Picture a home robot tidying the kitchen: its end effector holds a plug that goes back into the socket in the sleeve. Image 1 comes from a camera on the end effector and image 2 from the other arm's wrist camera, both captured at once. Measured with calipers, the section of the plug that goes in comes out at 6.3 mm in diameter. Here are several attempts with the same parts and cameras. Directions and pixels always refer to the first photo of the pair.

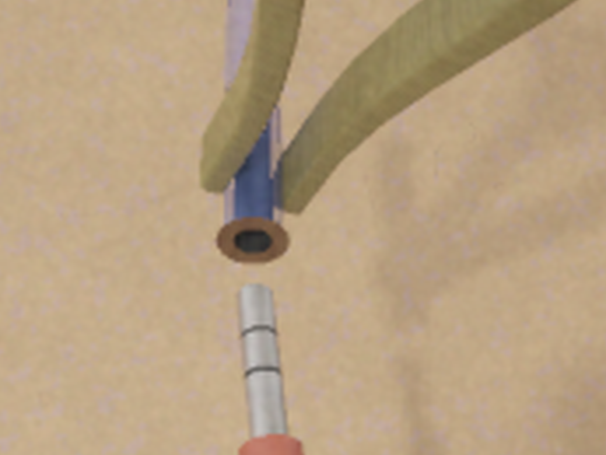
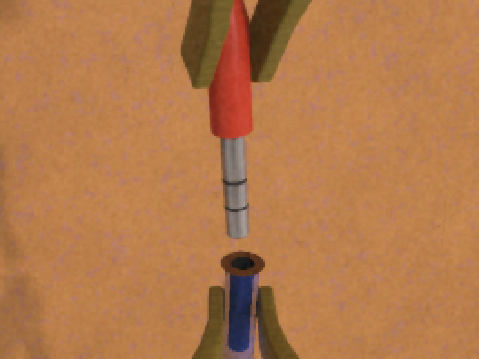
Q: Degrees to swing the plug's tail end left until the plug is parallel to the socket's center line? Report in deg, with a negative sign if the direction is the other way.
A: 5

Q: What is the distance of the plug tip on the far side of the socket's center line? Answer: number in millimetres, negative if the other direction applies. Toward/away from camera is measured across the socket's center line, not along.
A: 3.8

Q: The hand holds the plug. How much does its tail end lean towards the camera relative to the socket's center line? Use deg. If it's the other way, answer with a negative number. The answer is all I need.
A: -1

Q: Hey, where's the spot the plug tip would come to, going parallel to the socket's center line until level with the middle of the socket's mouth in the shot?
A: (254, 255)

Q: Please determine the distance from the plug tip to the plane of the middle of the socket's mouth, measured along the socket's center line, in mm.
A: 7.2 mm

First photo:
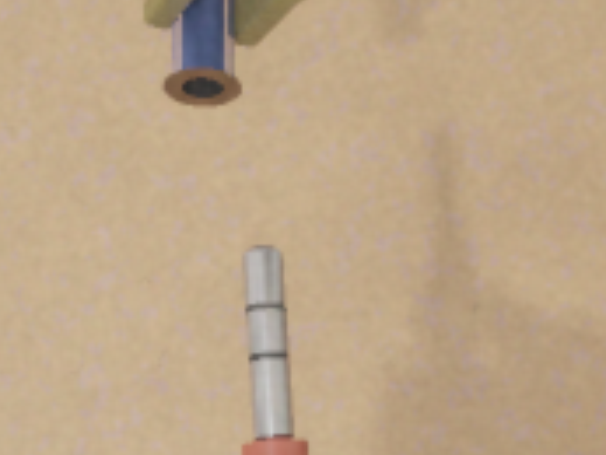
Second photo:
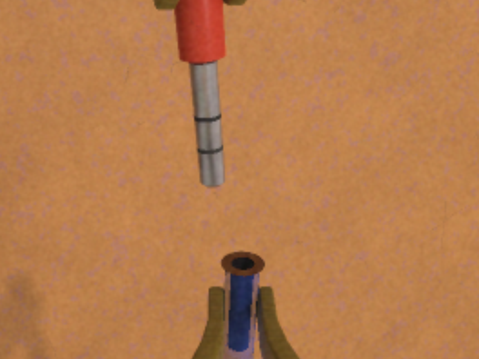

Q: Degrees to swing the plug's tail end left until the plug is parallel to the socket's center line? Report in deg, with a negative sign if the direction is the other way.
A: 4

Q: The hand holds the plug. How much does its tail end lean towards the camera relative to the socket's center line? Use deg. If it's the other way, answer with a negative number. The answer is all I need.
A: -4

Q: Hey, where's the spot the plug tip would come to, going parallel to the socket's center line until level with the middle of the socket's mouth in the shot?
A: (262, 89)

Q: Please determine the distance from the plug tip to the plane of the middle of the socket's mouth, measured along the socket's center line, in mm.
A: 25.6 mm

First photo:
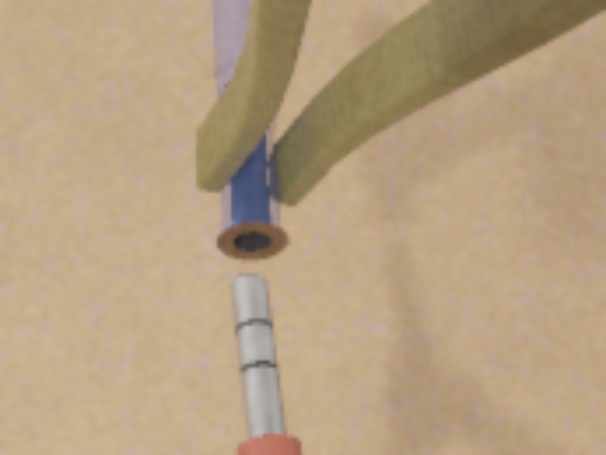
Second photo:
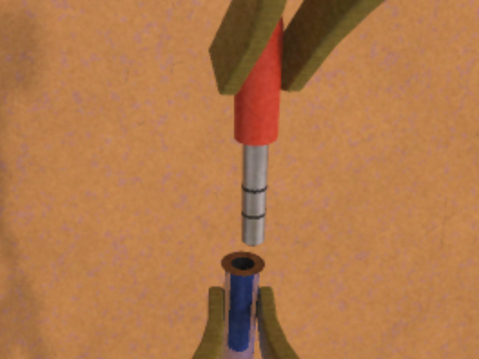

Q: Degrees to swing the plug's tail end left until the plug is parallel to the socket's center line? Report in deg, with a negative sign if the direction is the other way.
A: 3

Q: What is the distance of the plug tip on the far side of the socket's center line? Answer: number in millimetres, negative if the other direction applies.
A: -3.0

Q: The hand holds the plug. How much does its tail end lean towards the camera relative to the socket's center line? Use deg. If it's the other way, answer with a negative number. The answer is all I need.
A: 3

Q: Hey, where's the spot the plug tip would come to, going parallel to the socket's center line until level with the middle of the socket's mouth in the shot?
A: (245, 232)

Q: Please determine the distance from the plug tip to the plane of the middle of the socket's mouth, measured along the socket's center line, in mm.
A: 8.6 mm
